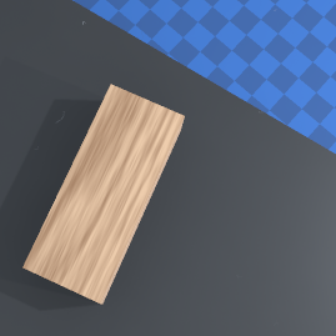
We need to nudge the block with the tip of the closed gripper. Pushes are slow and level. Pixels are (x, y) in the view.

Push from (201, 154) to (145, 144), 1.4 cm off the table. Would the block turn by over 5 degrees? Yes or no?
Yes
